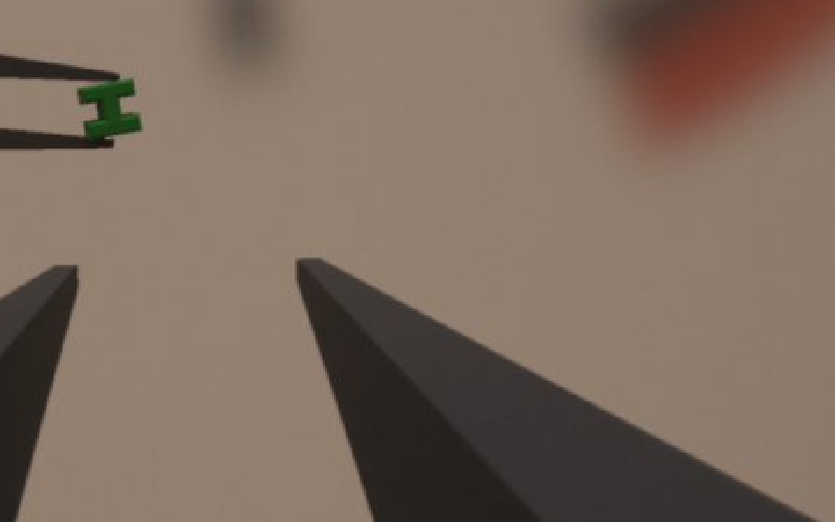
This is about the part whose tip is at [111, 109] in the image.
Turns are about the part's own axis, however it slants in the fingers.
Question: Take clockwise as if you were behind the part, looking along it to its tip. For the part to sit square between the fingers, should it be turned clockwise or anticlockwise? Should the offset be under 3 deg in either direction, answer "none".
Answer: Anticlockwise

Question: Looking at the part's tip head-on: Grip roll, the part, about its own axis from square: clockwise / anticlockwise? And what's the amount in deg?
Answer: Anticlockwise, 14.6 deg

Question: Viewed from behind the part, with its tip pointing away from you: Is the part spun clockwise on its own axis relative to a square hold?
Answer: Yes

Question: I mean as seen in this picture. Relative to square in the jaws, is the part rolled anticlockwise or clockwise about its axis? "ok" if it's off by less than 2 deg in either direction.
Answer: Anticlockwise
